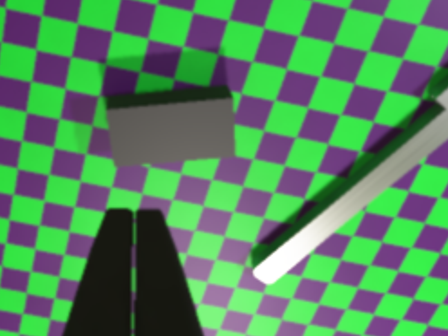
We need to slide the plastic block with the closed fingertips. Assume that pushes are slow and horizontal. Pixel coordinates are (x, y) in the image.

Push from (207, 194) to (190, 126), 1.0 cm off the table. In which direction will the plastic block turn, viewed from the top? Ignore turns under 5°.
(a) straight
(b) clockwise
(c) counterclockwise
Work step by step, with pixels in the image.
In the image, it goes mostly up.
The center of mass is at (170, 126).
The push's line passes right of the center of mass.
Pushing up, right of the center of mass, turns it counterclockwise.
Answer: c
